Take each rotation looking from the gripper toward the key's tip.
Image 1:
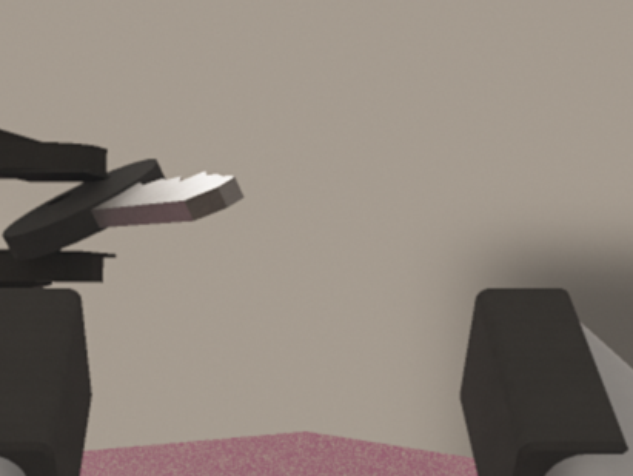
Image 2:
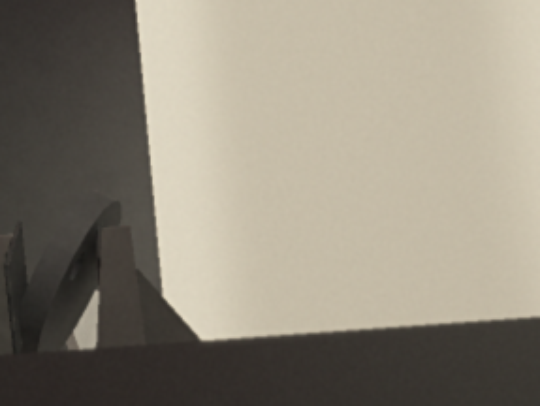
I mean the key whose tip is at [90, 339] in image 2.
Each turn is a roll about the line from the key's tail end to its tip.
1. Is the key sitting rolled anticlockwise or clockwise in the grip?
clockwise
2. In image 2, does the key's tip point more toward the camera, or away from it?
away
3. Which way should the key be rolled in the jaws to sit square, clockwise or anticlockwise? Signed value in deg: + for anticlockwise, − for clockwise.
31
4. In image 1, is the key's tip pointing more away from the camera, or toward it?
toward
